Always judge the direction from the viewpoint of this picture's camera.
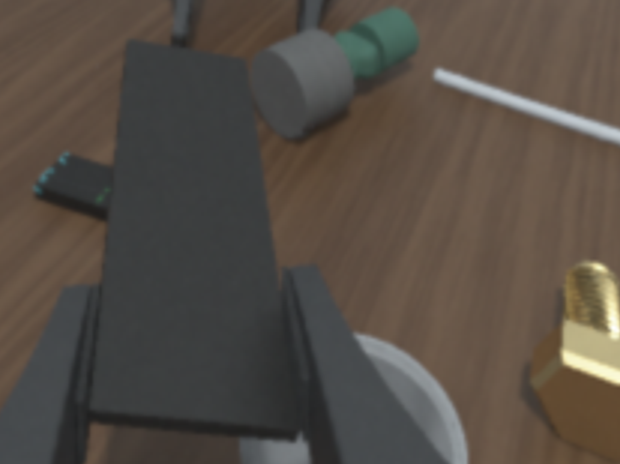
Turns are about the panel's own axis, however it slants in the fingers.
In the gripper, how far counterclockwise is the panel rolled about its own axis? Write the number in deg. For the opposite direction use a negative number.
-15
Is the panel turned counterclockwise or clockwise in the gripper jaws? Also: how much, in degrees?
clockwise, 15°
